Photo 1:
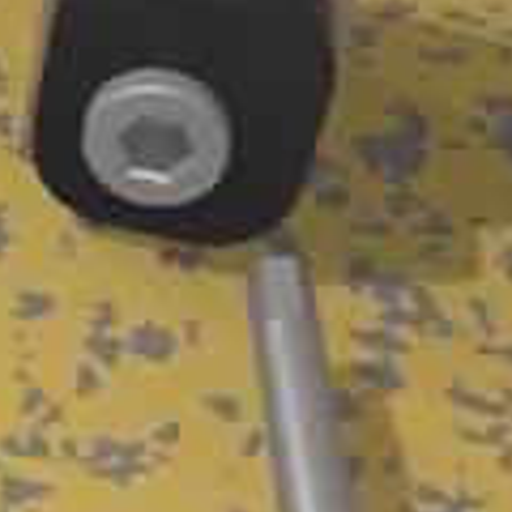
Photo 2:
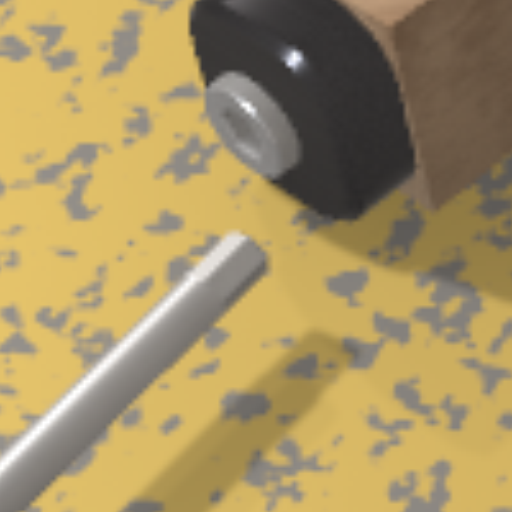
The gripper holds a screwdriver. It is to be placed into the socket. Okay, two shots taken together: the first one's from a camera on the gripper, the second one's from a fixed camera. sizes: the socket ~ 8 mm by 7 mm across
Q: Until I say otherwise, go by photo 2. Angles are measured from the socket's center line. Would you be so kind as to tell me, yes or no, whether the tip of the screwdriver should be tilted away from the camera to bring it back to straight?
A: No
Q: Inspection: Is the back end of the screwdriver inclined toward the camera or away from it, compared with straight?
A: The back end is inclined 5° toward the camera.
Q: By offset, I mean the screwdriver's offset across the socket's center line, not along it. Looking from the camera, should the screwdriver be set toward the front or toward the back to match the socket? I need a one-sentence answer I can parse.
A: It should be set toward the back.
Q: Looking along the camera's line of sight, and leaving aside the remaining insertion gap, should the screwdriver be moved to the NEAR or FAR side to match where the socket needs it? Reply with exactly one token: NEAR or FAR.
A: FAR
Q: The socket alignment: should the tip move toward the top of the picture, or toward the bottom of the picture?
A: up
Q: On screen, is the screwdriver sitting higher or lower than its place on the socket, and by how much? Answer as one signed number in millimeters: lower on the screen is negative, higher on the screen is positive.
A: -13.6 mm
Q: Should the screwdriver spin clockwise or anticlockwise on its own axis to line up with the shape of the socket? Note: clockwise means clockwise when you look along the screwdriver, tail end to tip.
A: clockwise
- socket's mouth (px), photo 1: (155, 150)
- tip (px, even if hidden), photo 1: (277, 276)
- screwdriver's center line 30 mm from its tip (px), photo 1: (312, 481)
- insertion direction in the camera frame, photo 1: [-0.02, -0.76, 0.65]
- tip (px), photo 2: (251, 249)
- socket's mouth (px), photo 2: (241, 133)
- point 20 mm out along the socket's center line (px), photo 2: (131, 215)
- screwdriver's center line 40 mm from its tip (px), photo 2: (54, 441)
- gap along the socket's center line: 12.3 mm
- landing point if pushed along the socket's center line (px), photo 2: (318, 198)
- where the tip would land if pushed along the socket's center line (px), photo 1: (278, 205)
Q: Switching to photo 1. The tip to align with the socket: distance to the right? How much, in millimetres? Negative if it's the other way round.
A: -13.9
